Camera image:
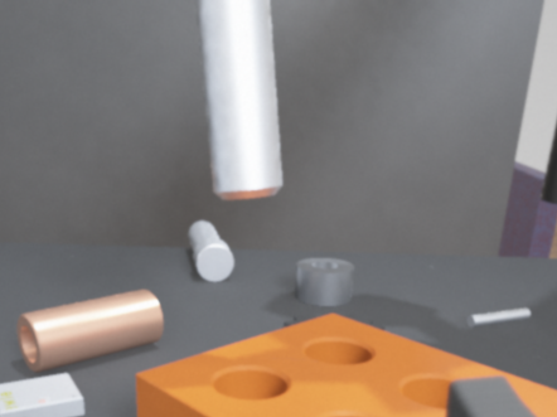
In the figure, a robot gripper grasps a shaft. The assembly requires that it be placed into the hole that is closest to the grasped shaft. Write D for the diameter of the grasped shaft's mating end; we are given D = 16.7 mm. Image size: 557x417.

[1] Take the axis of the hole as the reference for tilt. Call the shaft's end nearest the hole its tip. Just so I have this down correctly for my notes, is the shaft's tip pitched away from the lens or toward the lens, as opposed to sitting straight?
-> Toward
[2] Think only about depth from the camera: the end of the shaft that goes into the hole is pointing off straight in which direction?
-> Toward the camera
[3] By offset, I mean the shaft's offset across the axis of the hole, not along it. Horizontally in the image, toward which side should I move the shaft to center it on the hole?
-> The right.
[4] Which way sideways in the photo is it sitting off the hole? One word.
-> left
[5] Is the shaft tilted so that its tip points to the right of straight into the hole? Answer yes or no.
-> yes
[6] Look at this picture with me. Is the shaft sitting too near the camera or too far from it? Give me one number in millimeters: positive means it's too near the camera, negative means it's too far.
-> -10 mm
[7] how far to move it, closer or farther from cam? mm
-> closer, 10 mm
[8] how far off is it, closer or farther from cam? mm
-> farther, 10 mm
